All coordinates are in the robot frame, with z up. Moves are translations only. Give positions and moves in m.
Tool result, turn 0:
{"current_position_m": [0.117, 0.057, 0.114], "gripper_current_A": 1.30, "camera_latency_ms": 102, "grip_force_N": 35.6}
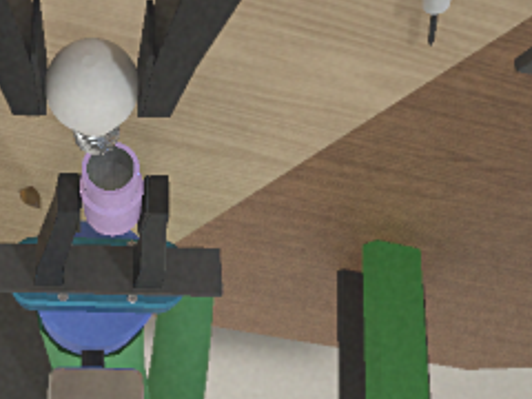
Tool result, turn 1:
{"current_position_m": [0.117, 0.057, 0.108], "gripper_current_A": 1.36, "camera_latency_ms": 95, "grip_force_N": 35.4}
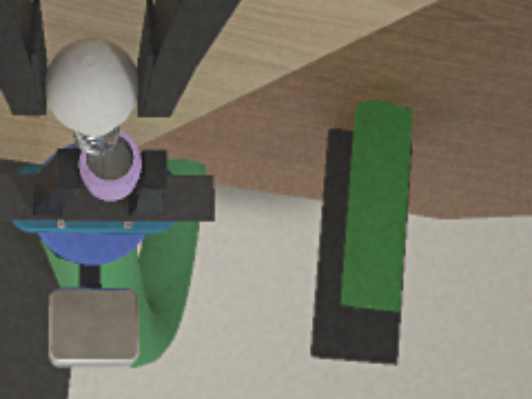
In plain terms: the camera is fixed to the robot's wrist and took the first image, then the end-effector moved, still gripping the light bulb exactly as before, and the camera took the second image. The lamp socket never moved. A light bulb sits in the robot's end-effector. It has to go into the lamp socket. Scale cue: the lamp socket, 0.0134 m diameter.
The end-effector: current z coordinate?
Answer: 0.108
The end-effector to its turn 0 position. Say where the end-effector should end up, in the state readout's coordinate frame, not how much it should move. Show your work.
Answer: Now at [0.117, 0.057, 0.108]
Move by [0.000, 0.000, 0.006]
x: 0.117 + 0.000 = 0.117
y: 0.057 + 0.000 = 0.057
z: 0.108 + 0.006 = 0.114
Final answer: [0.117, 0.057, 0.114]
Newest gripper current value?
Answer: 1.36 A
